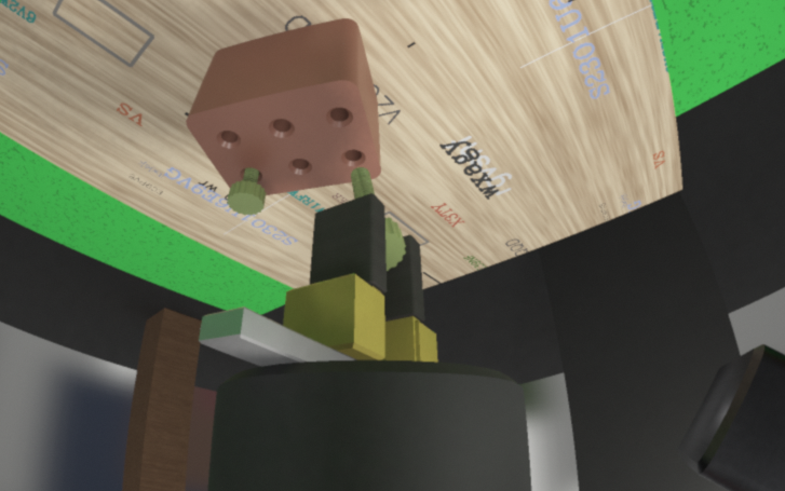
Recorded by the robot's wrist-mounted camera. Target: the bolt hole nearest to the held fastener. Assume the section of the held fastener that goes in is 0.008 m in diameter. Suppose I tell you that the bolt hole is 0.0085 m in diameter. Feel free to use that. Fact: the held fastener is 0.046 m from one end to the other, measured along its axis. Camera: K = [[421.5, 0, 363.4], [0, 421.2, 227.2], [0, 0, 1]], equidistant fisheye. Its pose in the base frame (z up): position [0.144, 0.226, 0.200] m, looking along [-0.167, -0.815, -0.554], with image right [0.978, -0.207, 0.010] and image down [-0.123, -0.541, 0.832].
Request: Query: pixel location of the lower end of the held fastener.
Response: (360, 174)
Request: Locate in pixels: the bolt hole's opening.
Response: (339, 117)
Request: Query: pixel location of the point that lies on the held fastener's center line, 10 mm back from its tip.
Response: (363, 188)
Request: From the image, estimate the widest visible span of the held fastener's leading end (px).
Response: 19 px
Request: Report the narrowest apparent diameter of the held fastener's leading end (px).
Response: 15 px
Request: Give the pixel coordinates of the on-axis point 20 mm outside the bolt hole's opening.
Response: (338, 148)
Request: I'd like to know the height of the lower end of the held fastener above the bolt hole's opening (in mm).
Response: 31.8 mm
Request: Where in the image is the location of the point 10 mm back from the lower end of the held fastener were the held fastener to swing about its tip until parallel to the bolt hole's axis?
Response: (360, 194)
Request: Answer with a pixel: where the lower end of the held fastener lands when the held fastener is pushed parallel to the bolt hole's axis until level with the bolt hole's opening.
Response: (359, 122)
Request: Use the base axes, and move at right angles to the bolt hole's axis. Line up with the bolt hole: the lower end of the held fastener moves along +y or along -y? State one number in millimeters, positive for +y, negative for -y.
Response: 4.9
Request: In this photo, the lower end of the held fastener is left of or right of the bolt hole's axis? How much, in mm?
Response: Right, 9.2 mm
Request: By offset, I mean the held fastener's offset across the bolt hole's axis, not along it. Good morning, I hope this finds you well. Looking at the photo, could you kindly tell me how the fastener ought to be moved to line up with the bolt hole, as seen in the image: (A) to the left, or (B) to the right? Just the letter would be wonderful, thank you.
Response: A
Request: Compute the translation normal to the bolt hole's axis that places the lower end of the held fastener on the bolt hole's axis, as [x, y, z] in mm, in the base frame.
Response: [-8.3, 4.9, 0.0]
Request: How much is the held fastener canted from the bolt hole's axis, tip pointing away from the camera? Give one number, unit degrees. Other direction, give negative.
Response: 16
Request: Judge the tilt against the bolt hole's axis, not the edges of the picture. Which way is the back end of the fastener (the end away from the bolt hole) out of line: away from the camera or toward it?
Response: Toward it
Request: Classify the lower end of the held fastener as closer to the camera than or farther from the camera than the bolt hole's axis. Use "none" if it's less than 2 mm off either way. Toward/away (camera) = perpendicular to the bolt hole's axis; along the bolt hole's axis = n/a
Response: Farther
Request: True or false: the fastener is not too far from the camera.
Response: False
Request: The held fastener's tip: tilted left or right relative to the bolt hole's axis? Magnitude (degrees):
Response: Left, 6 deg
